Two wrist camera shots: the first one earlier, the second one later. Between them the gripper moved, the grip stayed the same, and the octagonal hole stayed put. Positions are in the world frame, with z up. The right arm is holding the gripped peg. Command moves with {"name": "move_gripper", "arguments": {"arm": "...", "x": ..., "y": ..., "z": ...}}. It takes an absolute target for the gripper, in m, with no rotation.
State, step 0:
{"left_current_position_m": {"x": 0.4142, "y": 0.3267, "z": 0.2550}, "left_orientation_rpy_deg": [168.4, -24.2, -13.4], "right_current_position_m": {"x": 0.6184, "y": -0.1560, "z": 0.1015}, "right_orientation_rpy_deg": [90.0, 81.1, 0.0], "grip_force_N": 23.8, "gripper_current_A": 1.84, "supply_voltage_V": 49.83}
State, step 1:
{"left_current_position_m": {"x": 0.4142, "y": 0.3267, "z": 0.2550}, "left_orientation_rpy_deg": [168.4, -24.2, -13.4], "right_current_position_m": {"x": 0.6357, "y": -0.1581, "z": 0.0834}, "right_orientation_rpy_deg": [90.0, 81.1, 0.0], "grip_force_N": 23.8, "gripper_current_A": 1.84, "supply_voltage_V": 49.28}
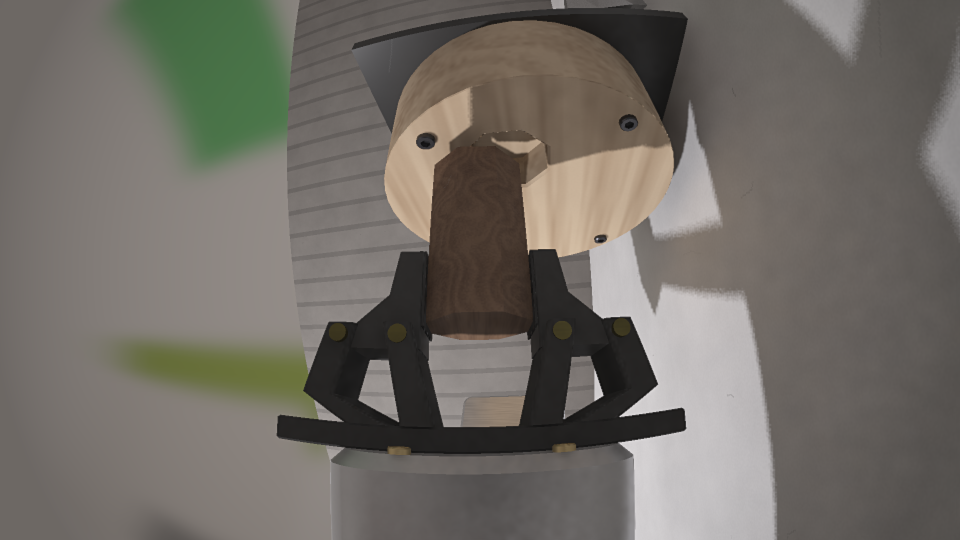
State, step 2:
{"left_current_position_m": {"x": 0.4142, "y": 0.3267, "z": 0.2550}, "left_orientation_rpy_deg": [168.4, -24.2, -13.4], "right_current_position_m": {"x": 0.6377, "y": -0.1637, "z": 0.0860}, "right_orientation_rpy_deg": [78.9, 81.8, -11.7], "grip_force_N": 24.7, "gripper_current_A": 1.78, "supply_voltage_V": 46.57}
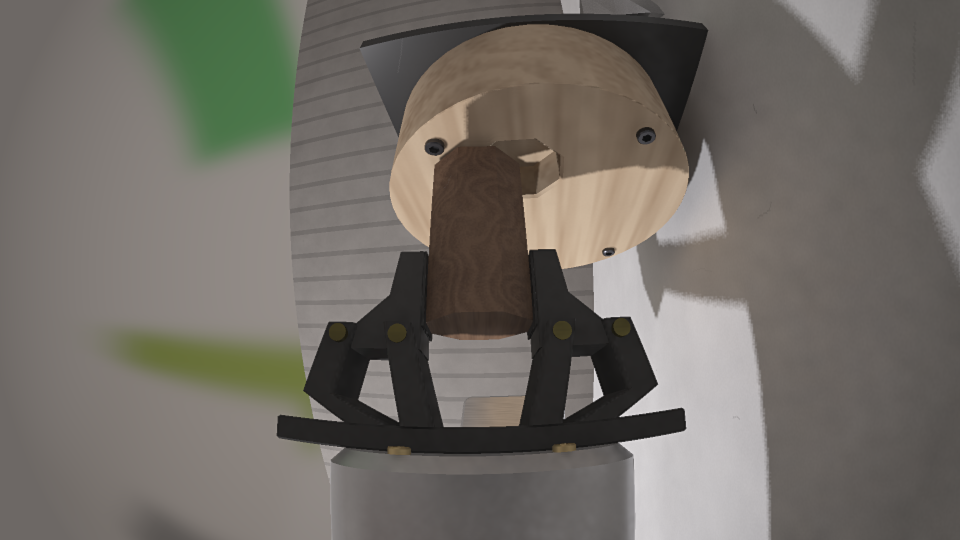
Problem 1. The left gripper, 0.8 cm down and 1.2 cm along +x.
{"name": "move_gripper", "arguments": {"arm": "left", "x": 0.4262, "y": 0.3267, "z": 0.2470}}

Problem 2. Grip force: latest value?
24.7 N
